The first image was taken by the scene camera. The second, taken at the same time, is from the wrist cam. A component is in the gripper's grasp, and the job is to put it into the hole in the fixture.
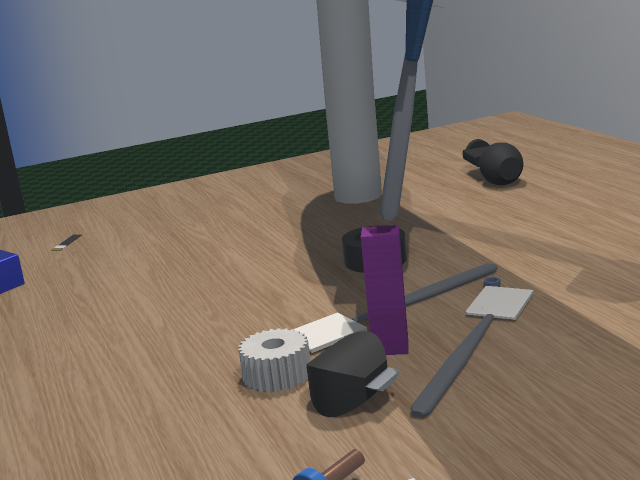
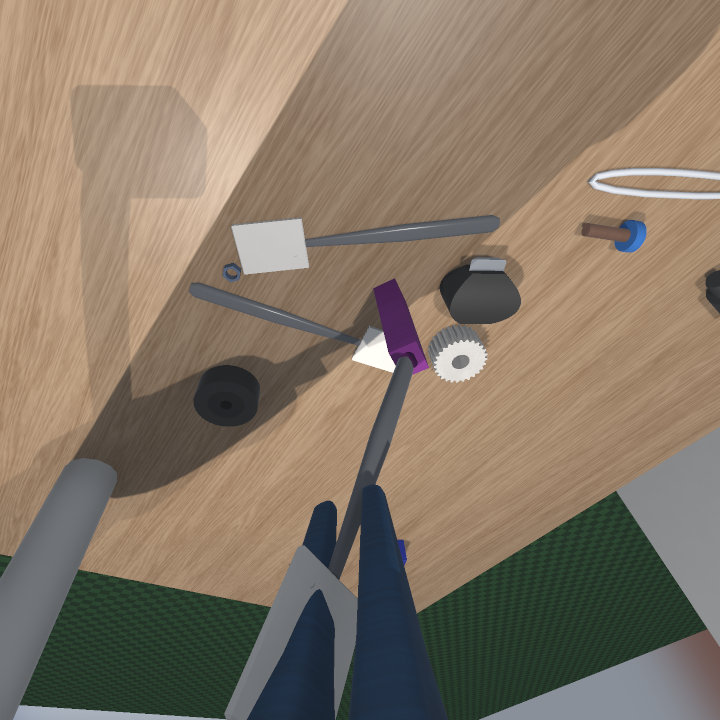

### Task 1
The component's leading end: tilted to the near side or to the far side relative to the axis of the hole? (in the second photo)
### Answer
far side
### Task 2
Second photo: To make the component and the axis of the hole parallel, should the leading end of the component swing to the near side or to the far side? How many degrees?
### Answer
10 degrees to the near side
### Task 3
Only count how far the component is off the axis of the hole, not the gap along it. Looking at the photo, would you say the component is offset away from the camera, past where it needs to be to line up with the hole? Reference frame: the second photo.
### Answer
No
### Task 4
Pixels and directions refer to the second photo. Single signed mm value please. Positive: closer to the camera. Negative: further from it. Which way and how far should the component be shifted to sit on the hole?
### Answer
-4.7
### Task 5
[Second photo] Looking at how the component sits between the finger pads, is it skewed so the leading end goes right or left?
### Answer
right
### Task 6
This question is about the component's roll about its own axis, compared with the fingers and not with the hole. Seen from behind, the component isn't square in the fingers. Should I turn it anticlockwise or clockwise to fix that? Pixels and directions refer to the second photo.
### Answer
clockwise
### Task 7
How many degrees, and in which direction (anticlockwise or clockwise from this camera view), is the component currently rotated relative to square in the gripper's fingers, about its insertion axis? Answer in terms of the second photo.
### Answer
9°, anticlockwise
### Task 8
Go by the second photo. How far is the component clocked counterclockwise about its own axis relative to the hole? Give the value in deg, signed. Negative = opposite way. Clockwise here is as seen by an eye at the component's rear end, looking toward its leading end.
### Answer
11
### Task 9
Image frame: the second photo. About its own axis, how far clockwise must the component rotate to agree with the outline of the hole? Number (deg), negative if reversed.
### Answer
11
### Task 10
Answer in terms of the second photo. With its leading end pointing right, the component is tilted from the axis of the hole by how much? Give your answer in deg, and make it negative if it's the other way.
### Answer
19
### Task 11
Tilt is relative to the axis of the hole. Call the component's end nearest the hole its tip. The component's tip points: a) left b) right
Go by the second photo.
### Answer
b
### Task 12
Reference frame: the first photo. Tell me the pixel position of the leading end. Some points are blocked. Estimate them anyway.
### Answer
[388, 220]
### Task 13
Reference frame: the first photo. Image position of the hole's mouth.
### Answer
[380, 230]
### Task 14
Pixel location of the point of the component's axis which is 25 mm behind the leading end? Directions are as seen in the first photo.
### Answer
[394, 173]
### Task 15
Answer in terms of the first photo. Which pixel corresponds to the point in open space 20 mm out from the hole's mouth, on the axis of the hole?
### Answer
[376, 195]
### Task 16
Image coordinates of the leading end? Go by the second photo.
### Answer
[407, 361]
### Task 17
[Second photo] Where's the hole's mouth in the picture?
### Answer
[409, 360]
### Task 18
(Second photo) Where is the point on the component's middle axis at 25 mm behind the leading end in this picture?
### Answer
[397, 390]
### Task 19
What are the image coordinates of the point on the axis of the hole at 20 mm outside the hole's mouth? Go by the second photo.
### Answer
[416, 385]
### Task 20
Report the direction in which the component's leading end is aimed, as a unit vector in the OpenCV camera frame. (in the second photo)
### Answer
[0.28, -0.54, 0.79]
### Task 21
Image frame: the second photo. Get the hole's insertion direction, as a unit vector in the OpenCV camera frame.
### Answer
[-0.09, -0.61, 0.79]
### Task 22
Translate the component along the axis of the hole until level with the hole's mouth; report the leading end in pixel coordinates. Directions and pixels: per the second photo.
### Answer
[405, 354]
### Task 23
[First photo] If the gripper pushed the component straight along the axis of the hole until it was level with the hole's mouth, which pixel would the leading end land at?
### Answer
[388, 230]
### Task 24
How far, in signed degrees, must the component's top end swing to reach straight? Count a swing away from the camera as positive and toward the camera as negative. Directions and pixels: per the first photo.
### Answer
-17°
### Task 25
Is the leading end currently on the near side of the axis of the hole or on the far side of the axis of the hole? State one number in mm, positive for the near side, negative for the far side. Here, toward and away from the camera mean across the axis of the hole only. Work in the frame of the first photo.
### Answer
0.0
